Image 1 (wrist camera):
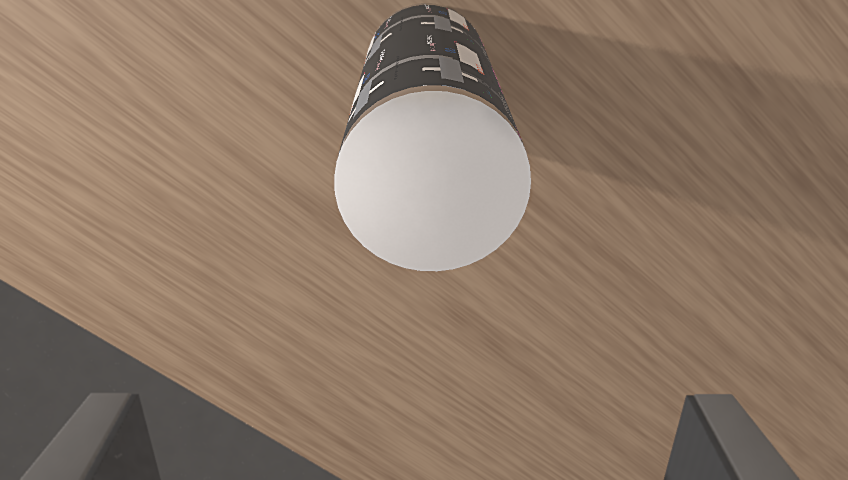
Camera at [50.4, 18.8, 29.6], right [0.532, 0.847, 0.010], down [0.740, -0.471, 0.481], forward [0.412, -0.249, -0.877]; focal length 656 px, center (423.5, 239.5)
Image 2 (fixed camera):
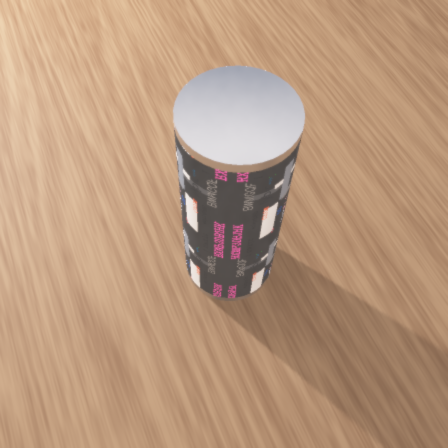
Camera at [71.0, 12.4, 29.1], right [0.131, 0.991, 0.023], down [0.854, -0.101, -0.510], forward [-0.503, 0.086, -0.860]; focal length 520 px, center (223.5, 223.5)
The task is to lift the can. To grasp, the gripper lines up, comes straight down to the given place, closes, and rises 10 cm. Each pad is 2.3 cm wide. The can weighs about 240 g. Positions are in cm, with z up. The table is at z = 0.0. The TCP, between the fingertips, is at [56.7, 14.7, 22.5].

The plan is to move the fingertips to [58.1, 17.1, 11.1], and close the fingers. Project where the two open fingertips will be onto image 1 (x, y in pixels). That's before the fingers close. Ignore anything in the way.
[377, 160] and [631, 162]

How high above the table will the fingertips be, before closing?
11.1 cm

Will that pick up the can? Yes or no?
No
